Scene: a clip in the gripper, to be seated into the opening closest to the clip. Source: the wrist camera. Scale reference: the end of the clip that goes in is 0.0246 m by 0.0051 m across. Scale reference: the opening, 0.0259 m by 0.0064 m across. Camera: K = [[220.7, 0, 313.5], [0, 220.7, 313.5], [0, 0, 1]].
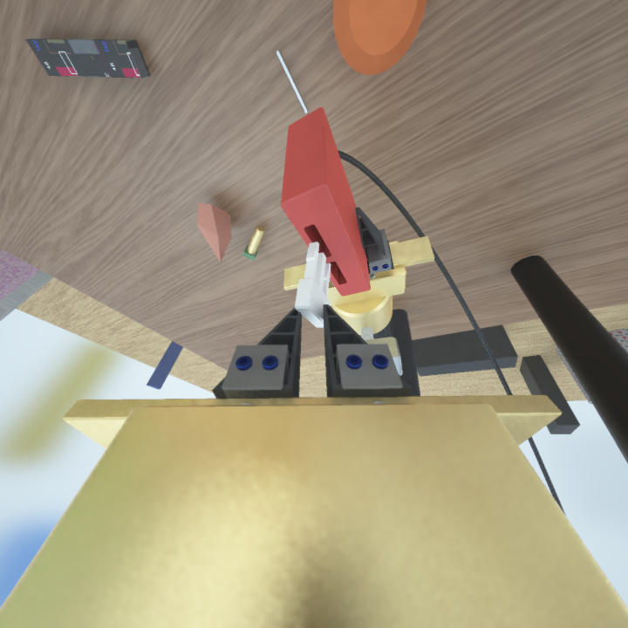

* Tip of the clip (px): (320, 255)
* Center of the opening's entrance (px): (318, 243)
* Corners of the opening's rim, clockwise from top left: (302, 228), (314, 223), (332, 255), (322, 258)
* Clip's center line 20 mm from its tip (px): (316, 285)
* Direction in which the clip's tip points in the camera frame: [0.12, -0.92, 0.36]
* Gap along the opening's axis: 3 mm
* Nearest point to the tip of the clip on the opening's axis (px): (318, 246)
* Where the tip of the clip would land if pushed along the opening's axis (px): (320, 251)
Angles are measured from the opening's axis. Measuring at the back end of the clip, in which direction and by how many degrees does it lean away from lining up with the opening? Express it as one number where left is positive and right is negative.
+7.0°
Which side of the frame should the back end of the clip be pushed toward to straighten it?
Right
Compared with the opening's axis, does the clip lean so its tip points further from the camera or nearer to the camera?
Nearer
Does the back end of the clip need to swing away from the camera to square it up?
No
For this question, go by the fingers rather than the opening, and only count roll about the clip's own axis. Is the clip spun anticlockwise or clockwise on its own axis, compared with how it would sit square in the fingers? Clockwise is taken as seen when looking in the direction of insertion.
Anticlockwise
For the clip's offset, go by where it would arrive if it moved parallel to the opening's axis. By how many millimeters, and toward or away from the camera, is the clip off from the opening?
7 mm away from the camera.
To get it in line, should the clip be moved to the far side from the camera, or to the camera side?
To the camera side, 7 mm.
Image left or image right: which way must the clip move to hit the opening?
Image left
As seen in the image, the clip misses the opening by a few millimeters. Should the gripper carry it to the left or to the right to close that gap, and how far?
To the left, 1 mm
